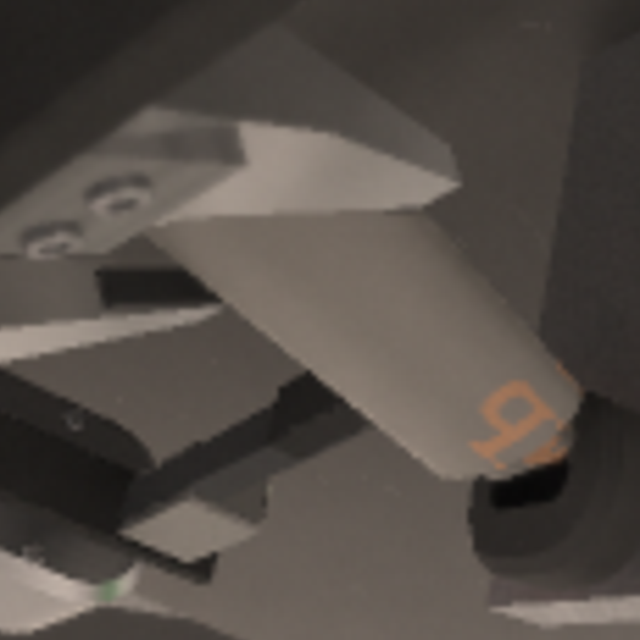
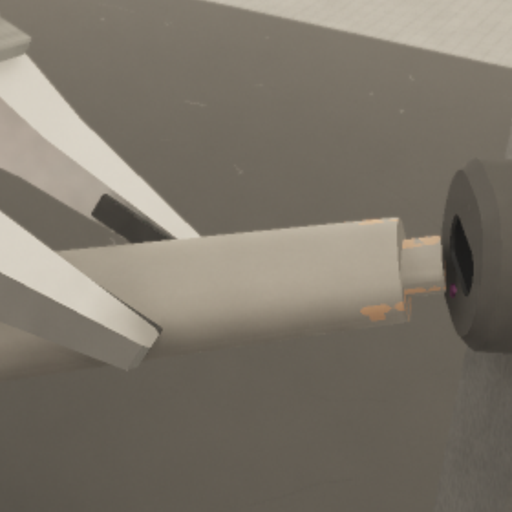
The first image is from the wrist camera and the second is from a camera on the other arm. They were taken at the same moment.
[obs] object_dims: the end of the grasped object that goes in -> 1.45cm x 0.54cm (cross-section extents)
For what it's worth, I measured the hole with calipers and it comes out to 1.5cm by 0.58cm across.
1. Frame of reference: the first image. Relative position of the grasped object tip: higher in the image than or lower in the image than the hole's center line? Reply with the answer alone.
higher
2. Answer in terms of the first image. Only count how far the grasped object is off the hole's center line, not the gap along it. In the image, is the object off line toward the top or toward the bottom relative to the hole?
Toward the top
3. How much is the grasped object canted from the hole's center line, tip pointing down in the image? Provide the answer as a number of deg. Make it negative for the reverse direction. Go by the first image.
18
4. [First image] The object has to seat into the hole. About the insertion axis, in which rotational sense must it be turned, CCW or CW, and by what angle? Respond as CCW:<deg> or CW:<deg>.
CW:14
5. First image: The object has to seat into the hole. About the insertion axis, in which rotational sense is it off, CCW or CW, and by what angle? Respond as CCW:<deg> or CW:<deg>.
CCW:14
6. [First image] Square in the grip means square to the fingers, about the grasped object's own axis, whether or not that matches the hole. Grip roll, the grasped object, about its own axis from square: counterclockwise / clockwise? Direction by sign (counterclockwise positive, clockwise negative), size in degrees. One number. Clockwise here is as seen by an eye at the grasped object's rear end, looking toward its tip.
0
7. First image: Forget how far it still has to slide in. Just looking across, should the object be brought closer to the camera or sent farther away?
farther away
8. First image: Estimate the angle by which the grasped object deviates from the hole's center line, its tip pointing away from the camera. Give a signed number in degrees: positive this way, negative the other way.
1
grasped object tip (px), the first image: [531, 454]
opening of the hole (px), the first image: [527, 481]
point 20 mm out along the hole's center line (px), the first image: [400, 431]
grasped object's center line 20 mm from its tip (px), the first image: [430, 358]
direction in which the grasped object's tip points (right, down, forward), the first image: [0.68, 0.65, 0.33]
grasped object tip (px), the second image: [443, 263]
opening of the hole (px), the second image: [461, 254]
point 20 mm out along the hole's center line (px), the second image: [319, 246]
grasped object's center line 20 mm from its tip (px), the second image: [307, 279]
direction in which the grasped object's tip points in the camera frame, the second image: [0.97, -0.14, -0.21]
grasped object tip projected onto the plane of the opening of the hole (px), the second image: [455, 263]
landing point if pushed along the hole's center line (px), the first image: [541, 458]
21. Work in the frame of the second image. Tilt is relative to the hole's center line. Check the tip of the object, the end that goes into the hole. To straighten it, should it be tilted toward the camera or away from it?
Away from it
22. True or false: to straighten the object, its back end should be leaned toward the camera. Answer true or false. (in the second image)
true
